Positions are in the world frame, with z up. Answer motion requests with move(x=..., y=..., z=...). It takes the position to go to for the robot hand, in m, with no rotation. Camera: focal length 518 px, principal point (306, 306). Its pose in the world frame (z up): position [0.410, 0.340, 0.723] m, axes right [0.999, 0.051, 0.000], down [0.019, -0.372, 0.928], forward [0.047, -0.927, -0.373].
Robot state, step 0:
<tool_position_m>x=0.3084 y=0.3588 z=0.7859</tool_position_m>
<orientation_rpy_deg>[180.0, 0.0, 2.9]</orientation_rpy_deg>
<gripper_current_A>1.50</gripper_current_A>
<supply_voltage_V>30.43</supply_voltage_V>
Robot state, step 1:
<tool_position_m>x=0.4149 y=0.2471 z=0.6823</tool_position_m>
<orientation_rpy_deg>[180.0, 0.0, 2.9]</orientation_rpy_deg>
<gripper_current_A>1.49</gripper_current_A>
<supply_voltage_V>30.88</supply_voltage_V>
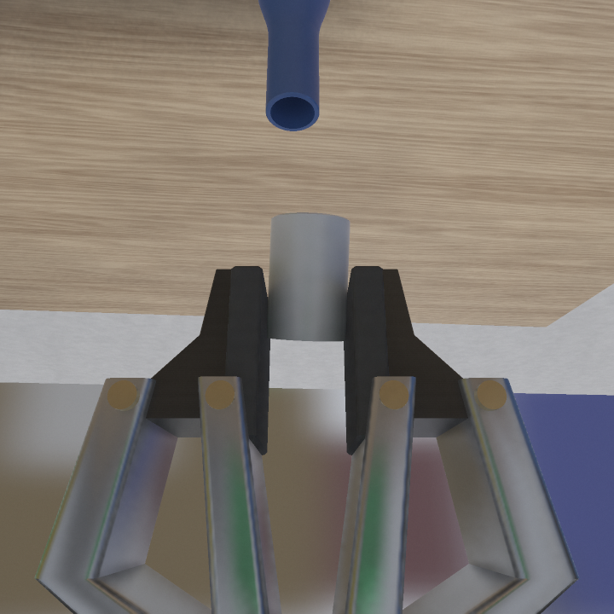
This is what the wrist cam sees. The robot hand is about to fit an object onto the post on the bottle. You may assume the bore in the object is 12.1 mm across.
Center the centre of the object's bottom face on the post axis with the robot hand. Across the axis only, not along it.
move(x=0.4109, y=0.2578, z=0.6823)

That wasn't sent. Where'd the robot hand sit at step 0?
x=0.3084 y=0.3588 z=0.7859
